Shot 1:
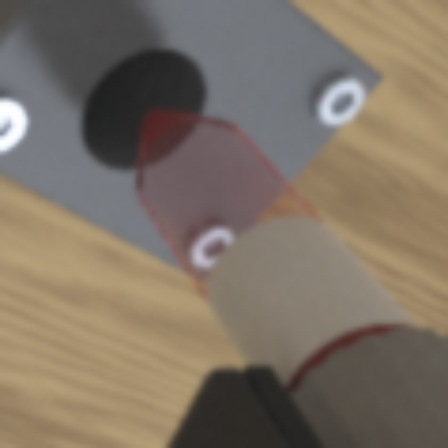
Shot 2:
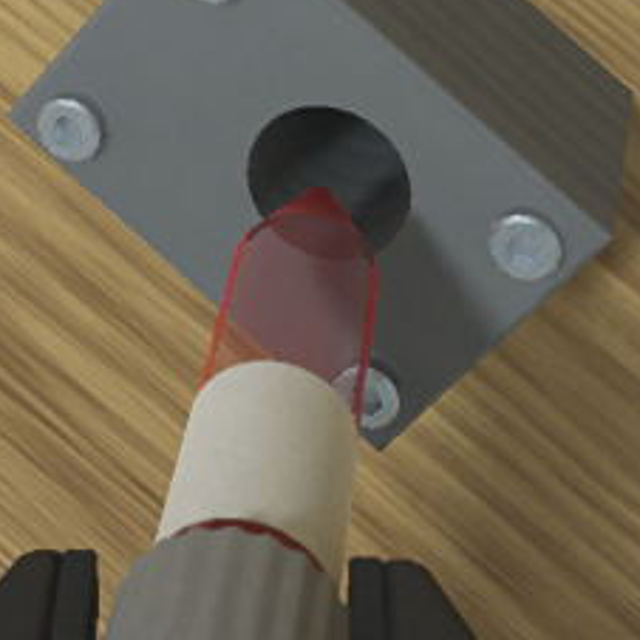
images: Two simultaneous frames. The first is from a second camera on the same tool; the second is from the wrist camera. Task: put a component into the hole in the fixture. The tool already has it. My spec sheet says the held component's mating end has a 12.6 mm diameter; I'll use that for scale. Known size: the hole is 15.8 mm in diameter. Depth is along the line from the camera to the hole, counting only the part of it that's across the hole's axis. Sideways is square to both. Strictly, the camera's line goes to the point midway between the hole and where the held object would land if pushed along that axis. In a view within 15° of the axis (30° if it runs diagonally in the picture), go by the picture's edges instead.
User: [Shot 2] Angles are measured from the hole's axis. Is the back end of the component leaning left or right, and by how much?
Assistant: Right, 7°
